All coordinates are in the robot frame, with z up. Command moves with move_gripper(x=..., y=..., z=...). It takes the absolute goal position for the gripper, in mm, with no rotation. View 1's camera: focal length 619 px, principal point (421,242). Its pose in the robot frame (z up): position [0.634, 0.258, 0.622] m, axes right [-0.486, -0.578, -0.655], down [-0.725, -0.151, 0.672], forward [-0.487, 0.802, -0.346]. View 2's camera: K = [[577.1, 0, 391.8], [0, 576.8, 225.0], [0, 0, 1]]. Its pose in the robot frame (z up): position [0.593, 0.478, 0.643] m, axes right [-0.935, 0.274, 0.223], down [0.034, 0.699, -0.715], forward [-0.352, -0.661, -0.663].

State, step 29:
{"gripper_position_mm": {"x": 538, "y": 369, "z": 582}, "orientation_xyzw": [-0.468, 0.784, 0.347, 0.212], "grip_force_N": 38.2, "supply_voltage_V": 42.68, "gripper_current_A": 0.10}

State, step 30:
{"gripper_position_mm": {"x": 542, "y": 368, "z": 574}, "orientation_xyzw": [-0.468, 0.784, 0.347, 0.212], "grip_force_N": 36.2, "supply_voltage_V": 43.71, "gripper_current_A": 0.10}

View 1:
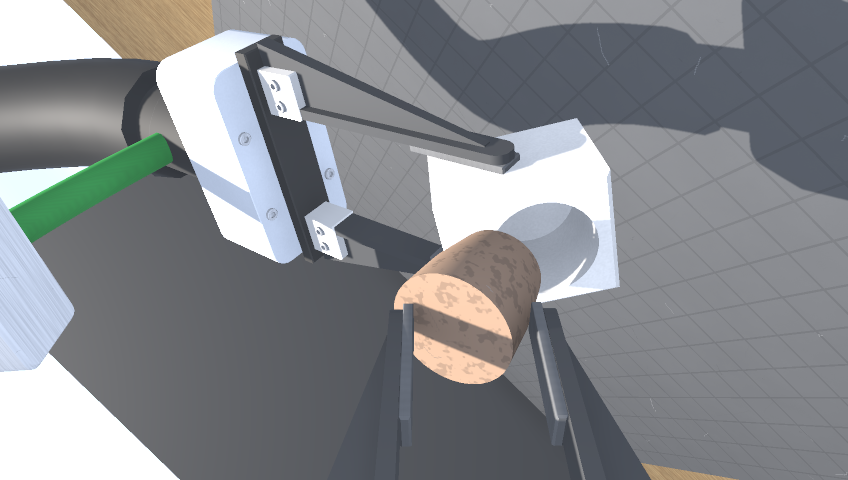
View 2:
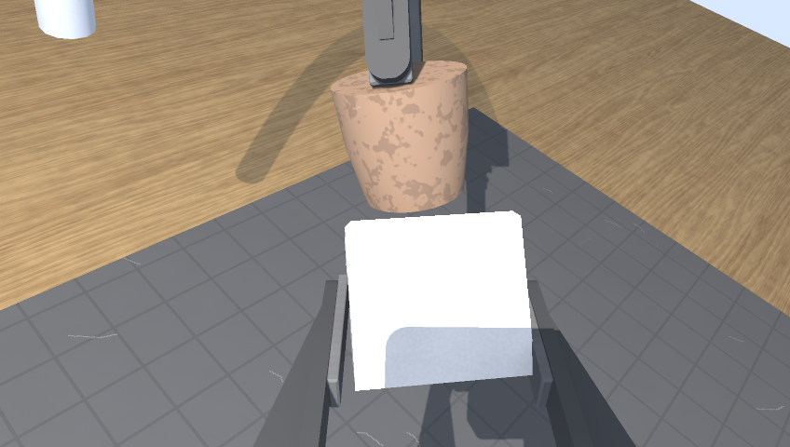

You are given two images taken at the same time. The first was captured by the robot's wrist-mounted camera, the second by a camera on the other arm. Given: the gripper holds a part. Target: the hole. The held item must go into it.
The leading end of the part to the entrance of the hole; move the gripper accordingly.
move_gripper(x=536, y=366, z=559)

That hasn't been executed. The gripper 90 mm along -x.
move_gripper(x=452, y=368, z=574)
